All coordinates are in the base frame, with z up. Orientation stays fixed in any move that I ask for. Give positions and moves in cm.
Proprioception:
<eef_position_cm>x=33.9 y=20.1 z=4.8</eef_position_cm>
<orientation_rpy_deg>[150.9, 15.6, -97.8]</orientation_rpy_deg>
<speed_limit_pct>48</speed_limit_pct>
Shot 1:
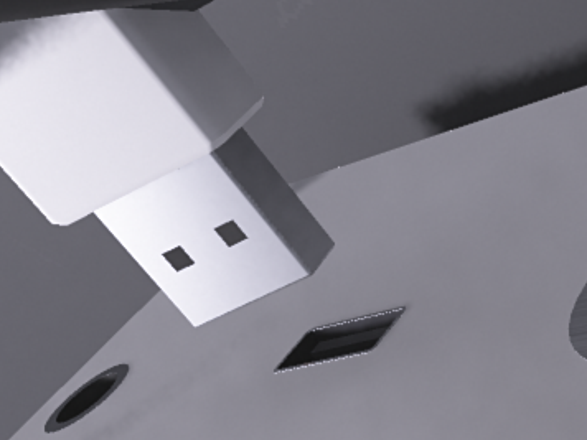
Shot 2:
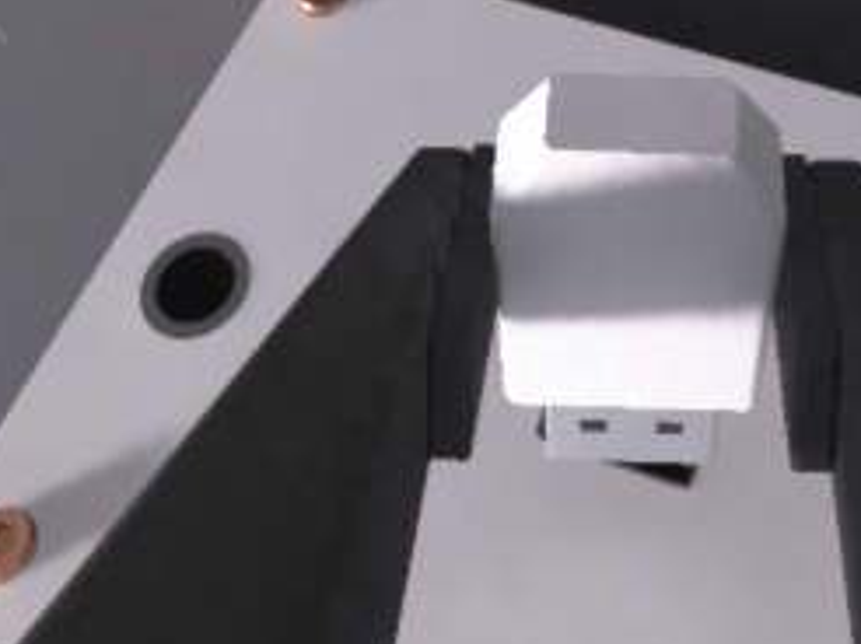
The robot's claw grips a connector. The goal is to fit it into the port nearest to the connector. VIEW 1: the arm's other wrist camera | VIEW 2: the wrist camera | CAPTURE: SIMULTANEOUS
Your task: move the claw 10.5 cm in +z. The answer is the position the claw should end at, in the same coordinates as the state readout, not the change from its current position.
x=33.9 y=20.1 z=15.3
